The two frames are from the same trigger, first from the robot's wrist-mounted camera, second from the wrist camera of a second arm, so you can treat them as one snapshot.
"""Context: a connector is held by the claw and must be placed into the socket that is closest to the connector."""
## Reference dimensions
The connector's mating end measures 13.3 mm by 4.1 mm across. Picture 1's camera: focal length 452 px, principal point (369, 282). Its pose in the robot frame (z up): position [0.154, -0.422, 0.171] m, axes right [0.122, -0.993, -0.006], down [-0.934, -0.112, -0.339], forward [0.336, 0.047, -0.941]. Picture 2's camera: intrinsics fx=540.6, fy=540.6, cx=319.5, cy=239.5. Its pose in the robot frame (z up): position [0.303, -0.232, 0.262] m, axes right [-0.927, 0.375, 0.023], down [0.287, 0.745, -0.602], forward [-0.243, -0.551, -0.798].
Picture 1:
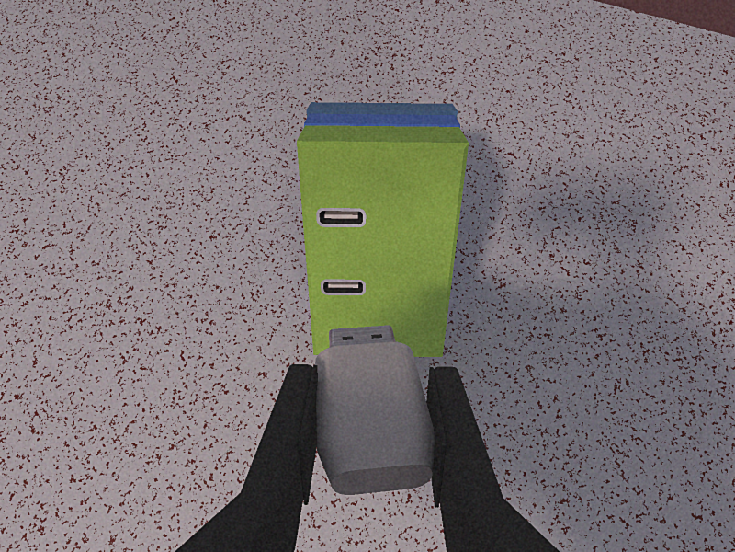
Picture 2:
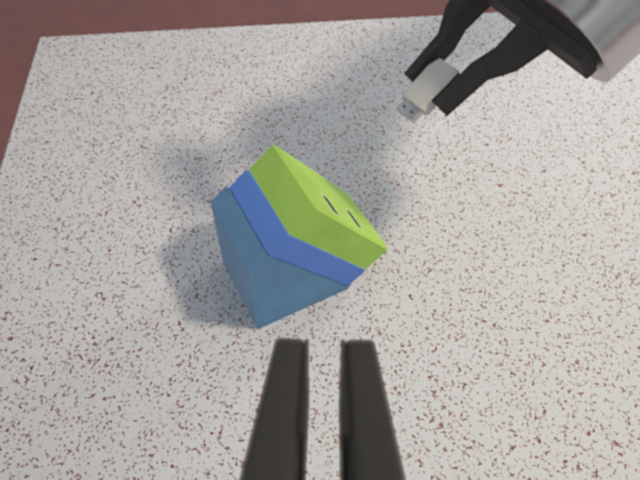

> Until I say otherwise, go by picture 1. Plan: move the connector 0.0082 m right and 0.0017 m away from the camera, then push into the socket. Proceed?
Not yet. That move goes the wrong way. Tilt the connector's tail end 8° left, pivoting on its tip. Move the connector 0.0082 m left and 0.0017 m away from the camera. Then push it straight in.
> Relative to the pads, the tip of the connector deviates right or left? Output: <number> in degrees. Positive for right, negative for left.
-8
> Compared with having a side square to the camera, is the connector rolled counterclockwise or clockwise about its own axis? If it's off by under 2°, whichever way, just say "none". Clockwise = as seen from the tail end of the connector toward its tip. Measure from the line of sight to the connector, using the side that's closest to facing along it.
Clockwise
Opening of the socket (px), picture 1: (341, 217)
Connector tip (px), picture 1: (360, 333)
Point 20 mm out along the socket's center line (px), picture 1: (336, 246)
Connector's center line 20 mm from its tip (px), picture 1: (372, 410)
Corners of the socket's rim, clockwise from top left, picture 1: (319, 210), (362, 211), (362, 224), (319, 224)
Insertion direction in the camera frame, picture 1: [0.02, -0.54, 0.84]
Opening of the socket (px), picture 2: (330, 204)
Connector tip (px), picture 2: (404, 116)
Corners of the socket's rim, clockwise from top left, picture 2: (322, 194), (326, 197), (338, 215), (334, 212)
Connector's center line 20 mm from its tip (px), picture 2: (431, 86)
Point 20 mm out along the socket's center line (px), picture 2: (357, 179)
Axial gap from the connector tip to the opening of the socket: 0.0598 m
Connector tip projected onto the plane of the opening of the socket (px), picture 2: (322, 194)
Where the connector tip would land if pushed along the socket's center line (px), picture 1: (366, 215)
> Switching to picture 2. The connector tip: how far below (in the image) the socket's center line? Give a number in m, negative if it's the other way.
-0.0072
